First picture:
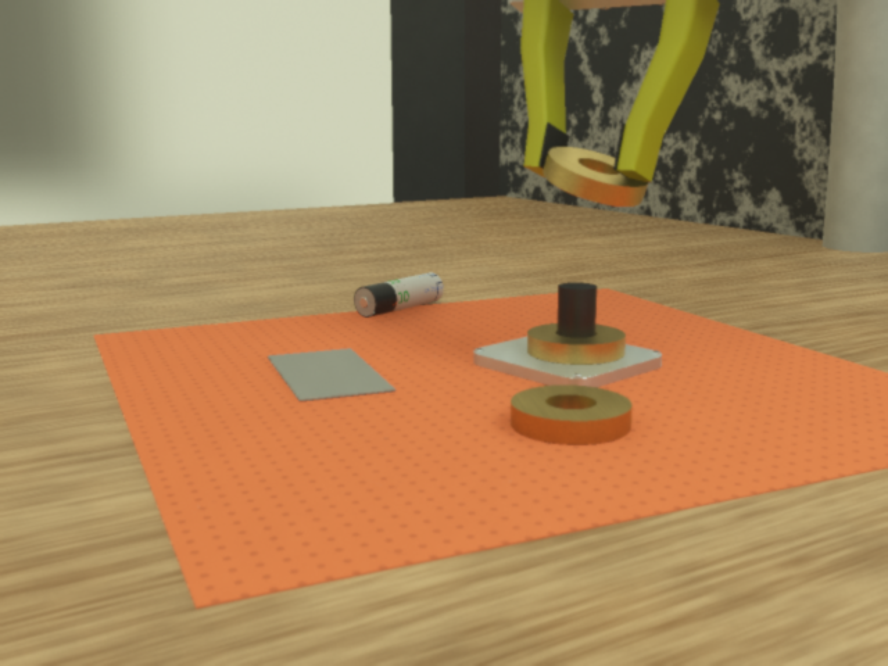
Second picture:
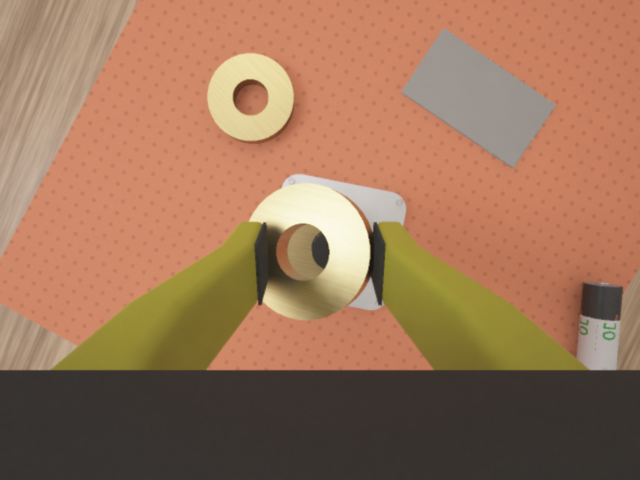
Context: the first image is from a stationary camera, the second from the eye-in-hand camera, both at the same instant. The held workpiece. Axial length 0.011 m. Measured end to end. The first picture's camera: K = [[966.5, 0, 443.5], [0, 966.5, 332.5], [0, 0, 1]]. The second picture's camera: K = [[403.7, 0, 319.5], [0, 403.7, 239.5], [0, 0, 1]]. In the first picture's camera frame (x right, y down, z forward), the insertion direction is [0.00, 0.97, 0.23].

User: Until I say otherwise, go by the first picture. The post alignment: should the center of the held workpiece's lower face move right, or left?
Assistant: left

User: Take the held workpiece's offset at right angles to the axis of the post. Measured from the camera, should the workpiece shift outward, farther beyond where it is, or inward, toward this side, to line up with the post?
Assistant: Outward

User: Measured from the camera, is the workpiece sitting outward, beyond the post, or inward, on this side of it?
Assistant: Inward

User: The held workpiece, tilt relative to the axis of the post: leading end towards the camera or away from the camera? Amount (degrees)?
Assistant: away, 12 degrees

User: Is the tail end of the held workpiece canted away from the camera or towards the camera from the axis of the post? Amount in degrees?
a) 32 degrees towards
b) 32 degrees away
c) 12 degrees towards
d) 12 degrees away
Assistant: c

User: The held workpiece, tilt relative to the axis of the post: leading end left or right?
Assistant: left
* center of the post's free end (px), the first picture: [577, 285]
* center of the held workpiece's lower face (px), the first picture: [592, 185]
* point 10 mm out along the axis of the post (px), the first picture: [578, 267]
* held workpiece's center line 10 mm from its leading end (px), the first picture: [598, 167]
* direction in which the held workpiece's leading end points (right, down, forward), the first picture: [-0.24, 0.86, 0.45]
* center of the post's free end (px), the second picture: [330, 251]
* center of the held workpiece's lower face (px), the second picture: [312, 251]
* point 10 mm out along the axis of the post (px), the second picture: [331, 252]
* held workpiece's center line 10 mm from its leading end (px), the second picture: [303, 251]
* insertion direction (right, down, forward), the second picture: [0.00, -0.05, 1.00]
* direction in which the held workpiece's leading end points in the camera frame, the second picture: [0.34, 0.00, 0.94]
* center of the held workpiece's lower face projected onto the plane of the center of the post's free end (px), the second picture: [314, 243]
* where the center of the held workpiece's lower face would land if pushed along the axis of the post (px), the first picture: [589, 288]
